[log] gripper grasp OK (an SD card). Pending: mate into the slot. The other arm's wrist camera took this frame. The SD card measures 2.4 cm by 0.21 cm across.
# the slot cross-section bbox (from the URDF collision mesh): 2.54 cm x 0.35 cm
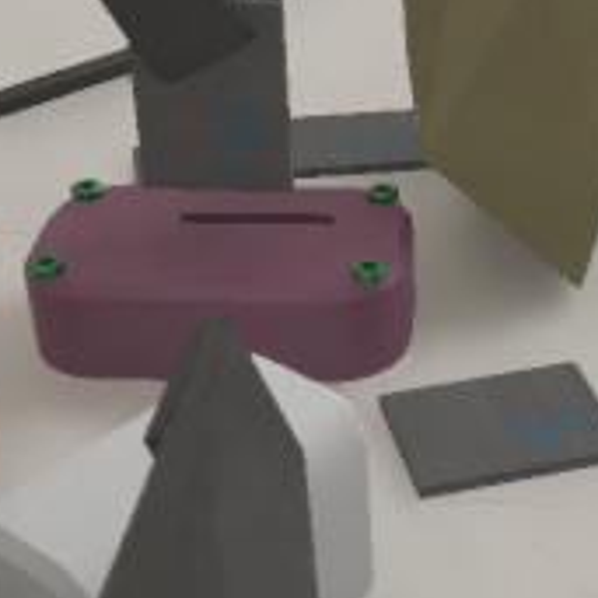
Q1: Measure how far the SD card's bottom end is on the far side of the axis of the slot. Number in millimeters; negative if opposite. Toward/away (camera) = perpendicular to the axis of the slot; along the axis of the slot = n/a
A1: 1
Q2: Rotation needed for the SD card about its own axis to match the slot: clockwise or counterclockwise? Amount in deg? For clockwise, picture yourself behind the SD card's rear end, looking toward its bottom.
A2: 0°
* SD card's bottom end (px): [219, 188]
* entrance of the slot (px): [256, 218]
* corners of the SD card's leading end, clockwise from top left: [146, 183], [293, 187], [292, 193], [143, 189]
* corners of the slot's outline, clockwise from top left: [181, 212], [334, 214], [332, 224], [176, 222]
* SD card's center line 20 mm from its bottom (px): [209, 73]
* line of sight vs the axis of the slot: 62°
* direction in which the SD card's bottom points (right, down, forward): [-0.02, 0.84, 0.55]
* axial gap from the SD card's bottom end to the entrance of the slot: 5 mm
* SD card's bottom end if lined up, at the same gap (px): [253, 188]
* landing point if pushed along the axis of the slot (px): [222, 218]
